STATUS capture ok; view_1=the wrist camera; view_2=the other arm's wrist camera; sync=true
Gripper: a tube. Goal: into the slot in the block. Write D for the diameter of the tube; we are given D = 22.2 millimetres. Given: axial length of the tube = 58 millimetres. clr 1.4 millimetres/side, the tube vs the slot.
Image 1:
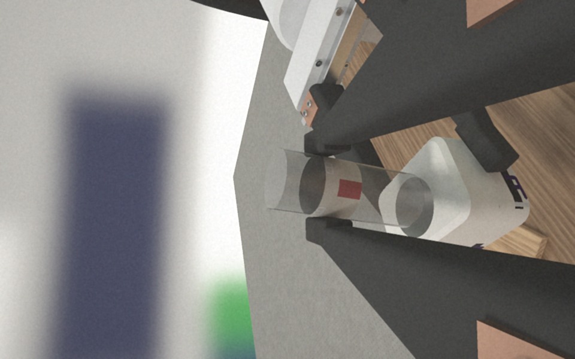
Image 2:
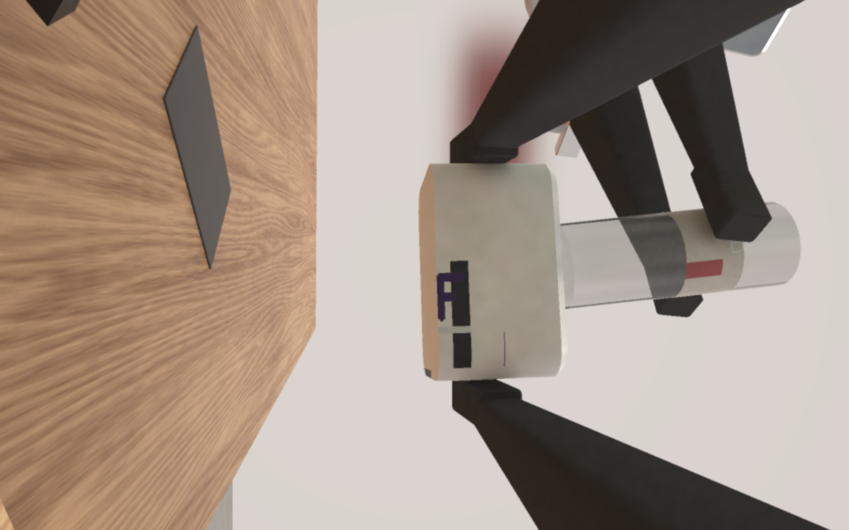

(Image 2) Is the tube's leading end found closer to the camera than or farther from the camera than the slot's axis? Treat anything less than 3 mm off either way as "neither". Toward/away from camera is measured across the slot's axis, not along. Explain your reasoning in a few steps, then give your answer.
Image 2: tip at (556,267), slot at (540,278)
Image 1: tip at (407,200), slot at (413,207)
Let g be the gap along the axis, d the offset away from image 2's camera, and s the offset downward in image 2
s ≈ -3.0 mm
In image 2 it looks 4.3 mm out along the axis: 0.96 g - 0.29 d = 4.3
In image 1 it looks -2.5 mm across the axis (down is positive): 0.79 d + 0.61 s = -2.5
Solving: g = 4.2 mm, d = -0.8 mm
=> neither

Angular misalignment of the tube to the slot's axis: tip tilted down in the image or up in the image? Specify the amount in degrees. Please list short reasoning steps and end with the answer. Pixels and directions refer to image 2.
Tip at (556,267)
50 mm back along its center line: (743,246)
If it were straight, that would be at (738,263)
The difference has a component of 16.3 px up in the image
At about 3.76 px/mm, that's 16.3 / 3.76 = 4.3 mm
Its tail end leans asin(4.3 / 50) = 5° that way, so its tip points down in the image
=> Down, 5 degrees

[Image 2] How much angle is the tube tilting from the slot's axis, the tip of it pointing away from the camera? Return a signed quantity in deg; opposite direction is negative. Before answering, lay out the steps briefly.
Tip at (556,267)
50 mm back along its center line: (743,246)
If it were straight, that would be at (738,263)
The difference has a component of 6.3 px closer to the camera
At about 2.38 px/mm, that's 6.3 / 2.38 = 2.6 mm
Its tail end leans asin(2.6 / 50) = 3° that way, so its tip points farther from the camera
=> 3

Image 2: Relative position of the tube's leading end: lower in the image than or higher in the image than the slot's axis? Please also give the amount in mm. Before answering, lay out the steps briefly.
Tip at (556,267), slot at (540,278)
Gap along the axis ≈ 4.2 mm
Pushed straight in, it lands at (540,267)
Its miss has a component of 11.5 px up in the image
Scale that way ≈ 3.86 px/mm
Offset = 11.5 / 3.86 = 3.0 mm
=> Higher, 3.0 mm
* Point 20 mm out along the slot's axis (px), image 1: (371,205)
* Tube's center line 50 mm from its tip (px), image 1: (295,181)
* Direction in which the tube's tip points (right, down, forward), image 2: [-0.99, 0.11, -0.05]
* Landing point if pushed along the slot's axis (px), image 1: (416,201)

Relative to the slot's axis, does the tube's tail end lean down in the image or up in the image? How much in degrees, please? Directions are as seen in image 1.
Up, 5 degrees
